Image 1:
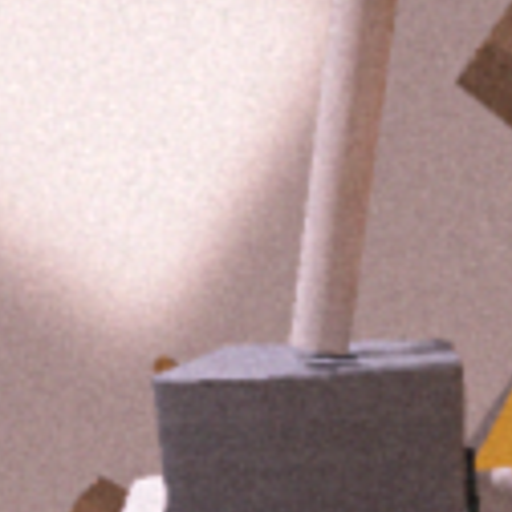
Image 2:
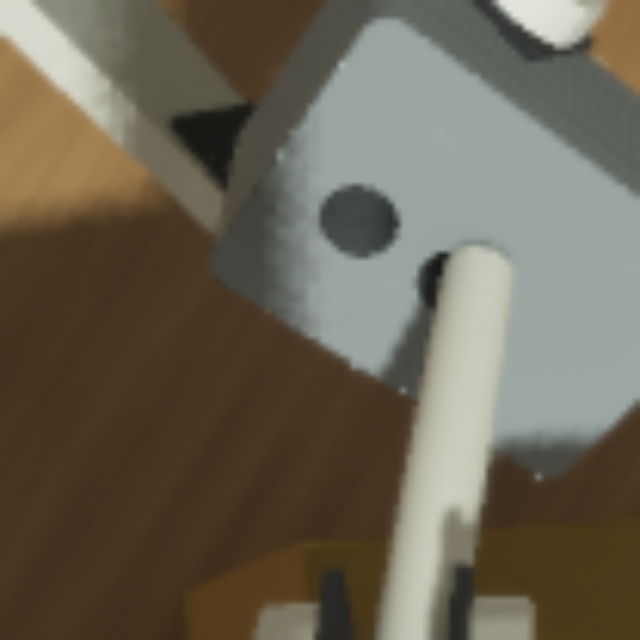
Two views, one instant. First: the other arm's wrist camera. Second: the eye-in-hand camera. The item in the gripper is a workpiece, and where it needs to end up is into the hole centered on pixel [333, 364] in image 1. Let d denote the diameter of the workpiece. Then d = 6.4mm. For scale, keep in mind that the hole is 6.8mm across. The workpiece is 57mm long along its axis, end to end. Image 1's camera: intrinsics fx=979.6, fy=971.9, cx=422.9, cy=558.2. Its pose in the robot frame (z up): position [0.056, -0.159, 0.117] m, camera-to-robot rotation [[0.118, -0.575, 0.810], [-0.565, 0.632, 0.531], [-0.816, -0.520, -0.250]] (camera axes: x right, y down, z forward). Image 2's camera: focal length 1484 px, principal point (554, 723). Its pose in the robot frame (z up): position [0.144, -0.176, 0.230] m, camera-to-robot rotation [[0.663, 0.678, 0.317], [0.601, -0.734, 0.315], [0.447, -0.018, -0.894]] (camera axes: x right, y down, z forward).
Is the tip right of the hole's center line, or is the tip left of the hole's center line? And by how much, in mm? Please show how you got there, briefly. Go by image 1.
Tip at (319, 349), hole at (333, 364)
Gap along the axis ≈ 0.7 mm
Pushed straight in, it lands at (319, 355)
Its miss has a component of 13.2 px left
Scale that way ≈ 9.67 px/mm
Offset = 13.2 / 9.67 = 1.4 mm
Answer: Left, 1.4 mm
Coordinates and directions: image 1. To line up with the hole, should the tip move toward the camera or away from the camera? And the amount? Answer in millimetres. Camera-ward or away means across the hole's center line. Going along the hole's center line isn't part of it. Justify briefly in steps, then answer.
Image 1: tip at (319, 349), hole at (333, 364)
Image 2: tip at (478, 276), hole at (359, 222)
Let g be the gap along the axis, d the offset away from image 1's camera, and s the offset to the right in image 1
s ≈ -1.4 mm
In image 1 it looks 1.8 mm out along the axis: 1.0 g + 0.09 d = 1.8
In image 2 it looks 10.8 mm across the axis (right is positive): 0.93 d - 0.37 s = 10.8
Solving: g = 0.8 mm, d = 11.1 mm
Answer: Toward, 11.1 mm
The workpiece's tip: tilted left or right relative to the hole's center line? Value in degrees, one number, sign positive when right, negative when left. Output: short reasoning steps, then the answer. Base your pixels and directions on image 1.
Tip at (319, 349)
30 mm back along its center line: (358, 50)
If it were straight, that would be at (302, 46)
The difference has a component of 55.8 px right
At about 9.99 px/mm, that's 55.8 / 9.99 = 5.6 mm
Its back end leans asin(5.6 / 30) = 11° that way, so its tip points left
Answer: -11
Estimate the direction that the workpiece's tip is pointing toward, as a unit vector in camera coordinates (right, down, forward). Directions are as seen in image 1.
[-0.16, 0.95, 0.28]
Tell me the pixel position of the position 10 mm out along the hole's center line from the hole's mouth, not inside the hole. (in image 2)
(351, 286)
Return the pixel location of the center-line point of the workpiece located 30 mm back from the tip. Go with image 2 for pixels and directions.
(434, 537)
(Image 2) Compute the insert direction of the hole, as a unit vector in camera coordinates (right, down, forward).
[-0.03, -0.75, 0.66]
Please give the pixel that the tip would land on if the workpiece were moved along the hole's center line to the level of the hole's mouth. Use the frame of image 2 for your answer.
(478, 271)
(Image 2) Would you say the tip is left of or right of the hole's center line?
Right
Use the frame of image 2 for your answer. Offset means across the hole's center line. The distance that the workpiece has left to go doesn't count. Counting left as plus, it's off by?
-10.6 mm
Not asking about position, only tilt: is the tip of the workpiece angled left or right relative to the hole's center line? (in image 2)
Right
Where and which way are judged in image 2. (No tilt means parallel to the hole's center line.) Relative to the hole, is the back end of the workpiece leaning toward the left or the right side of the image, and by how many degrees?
Toward the left side, 5 degrees
